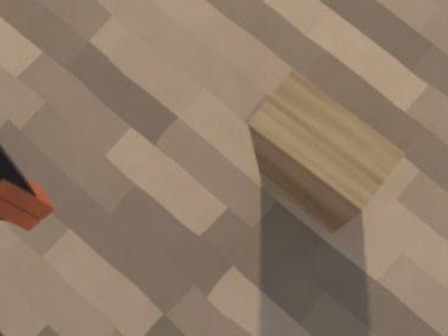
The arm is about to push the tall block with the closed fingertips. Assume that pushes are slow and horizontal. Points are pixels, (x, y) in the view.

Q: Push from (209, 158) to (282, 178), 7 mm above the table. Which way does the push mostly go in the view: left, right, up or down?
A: right

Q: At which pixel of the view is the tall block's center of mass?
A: (316, 168)

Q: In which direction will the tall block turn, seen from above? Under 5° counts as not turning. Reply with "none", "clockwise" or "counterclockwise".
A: none
